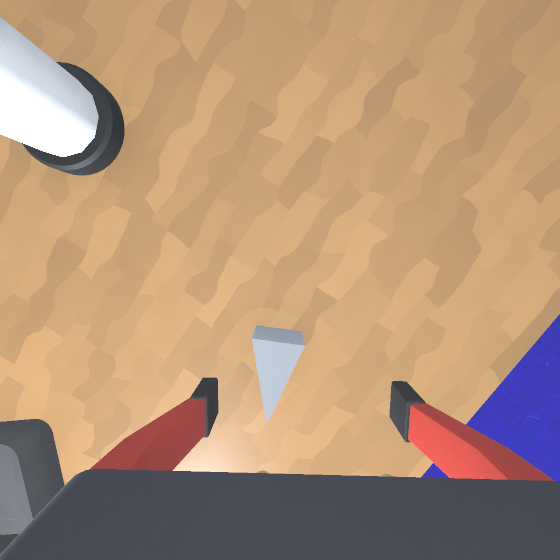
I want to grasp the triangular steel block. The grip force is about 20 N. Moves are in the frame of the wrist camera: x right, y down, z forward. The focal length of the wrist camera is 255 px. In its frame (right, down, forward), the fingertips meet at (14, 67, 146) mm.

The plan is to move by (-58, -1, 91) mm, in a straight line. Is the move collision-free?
No

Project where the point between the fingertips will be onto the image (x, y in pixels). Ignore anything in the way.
(232, 351)

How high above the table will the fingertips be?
28 mm

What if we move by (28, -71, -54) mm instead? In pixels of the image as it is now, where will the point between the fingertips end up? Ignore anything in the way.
(394, 270)

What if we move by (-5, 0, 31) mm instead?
(292, 376)
